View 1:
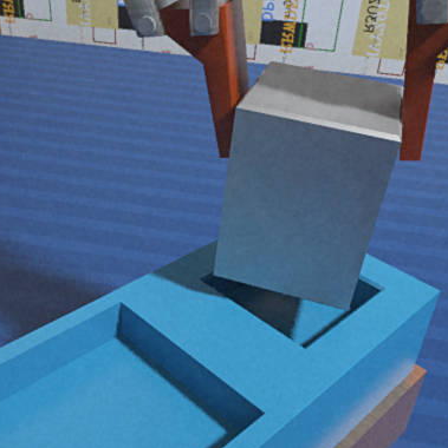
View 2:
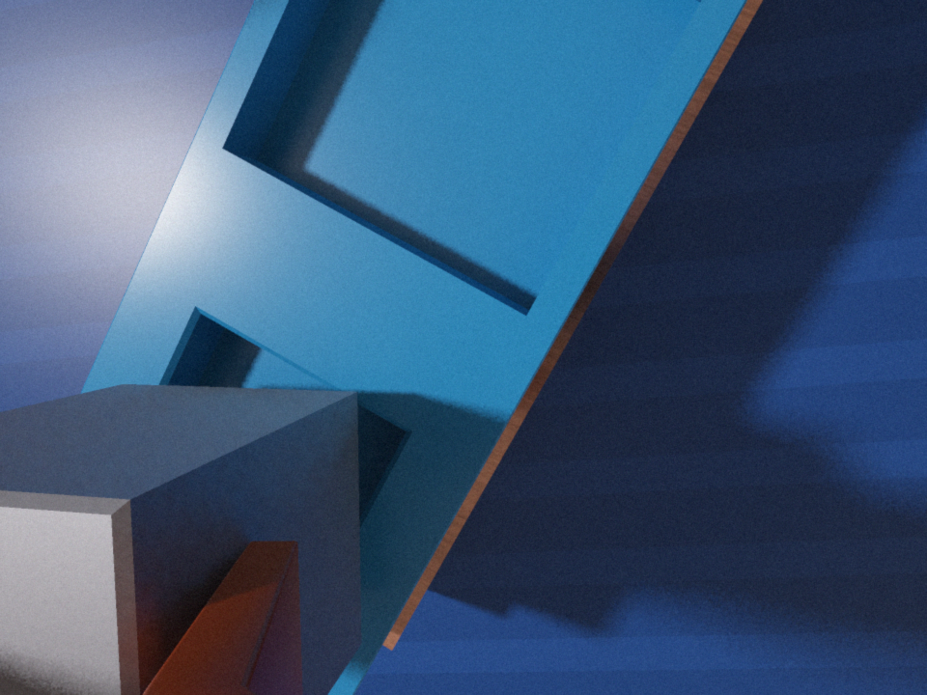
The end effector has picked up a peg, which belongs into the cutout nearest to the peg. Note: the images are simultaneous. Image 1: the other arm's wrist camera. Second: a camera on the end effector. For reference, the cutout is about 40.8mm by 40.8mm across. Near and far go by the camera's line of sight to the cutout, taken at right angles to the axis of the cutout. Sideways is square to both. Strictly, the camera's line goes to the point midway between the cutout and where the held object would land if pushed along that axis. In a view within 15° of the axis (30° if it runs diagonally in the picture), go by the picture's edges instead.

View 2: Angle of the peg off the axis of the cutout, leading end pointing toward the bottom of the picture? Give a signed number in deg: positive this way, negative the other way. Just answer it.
2
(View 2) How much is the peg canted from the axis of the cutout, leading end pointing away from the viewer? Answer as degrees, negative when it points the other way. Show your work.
If it were straight, the peg would be seen about 32° from end-on
It's seen about 34° from end-on
Its back end leans 34 - 32 = 2° away from the viewer, so its leading end points toward the viewer
=> -2
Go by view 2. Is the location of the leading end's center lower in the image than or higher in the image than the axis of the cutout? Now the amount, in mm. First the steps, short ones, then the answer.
Leading end at [243, 509], cutout at [249, 474]
Gap along the axis ≈ 7.2 mm
Pushed straight in, it lands at [262, 495]
Its miss has a component of 25.0 px toward the bottom of the picture
Scale that way ≈ 5.79 px/mm
Offset = 25.0 / 5.79 = 4.3 mm
=> lower, 4.3 mm
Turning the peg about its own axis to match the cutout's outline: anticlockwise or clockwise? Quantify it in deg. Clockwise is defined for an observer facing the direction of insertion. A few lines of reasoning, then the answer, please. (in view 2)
Across its leading end, its midline runs from [239, 392] to [247, 622]
Matched to the cutout, that would run from [293, 409] to [196, 603]
So it's rolled about 29° anticlockwise
=> clockwise, 29 degrees
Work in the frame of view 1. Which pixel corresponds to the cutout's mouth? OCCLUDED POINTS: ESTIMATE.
[292, 283]
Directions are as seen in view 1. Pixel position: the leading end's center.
[290, 257]
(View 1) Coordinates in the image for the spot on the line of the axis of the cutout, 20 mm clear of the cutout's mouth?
[301, 231]
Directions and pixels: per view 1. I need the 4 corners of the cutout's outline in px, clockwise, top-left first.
[203, 279], [283, 235], [381, 287], [304, 345]
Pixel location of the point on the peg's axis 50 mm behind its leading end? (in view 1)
[323, 110]
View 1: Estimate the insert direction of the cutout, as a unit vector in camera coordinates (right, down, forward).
[-0.06, 0.83, 0.55]
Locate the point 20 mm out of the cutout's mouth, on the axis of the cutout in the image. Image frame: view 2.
[187, 514]
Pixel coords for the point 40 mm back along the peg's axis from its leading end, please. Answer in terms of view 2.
[56, 631]
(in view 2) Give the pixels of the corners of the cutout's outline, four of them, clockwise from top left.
[197, 313], [405, 432], [298, 630], [105, 512]
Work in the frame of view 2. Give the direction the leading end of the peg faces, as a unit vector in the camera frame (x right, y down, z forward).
[0.20, -0.10, 0.97]
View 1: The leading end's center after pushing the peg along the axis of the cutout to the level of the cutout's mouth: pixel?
[287, 275]
